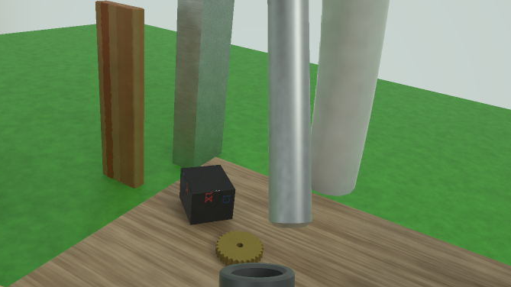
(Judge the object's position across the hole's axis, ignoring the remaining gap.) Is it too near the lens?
No

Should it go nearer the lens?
Yes

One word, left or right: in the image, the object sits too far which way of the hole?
right
